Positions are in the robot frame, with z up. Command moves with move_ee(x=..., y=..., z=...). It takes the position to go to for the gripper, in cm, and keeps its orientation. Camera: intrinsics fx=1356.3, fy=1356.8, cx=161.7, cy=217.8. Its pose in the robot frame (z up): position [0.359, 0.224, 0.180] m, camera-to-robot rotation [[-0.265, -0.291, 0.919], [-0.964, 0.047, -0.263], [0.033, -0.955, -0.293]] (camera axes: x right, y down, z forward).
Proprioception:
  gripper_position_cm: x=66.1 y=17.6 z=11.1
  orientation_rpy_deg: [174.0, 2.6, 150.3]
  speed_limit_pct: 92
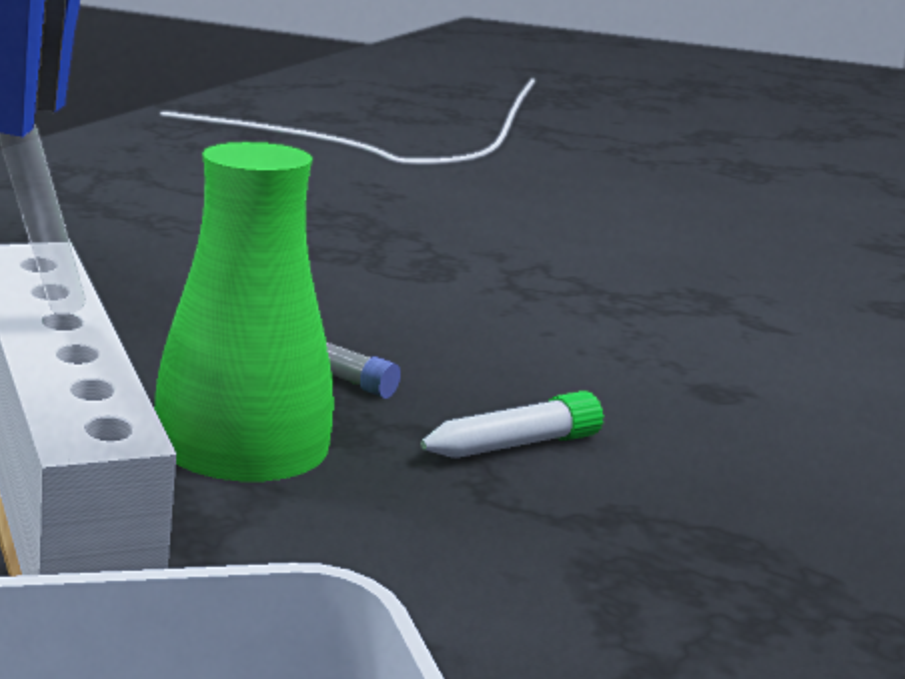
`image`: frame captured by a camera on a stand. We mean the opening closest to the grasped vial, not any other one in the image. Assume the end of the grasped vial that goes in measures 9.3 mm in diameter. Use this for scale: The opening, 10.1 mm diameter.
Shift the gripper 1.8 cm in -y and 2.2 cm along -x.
move_ee(x=63.9, y=15.8, z=11.1)
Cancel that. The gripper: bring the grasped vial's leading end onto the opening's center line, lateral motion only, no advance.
move_ee(x=66.3, y=17.7, z=11.1)
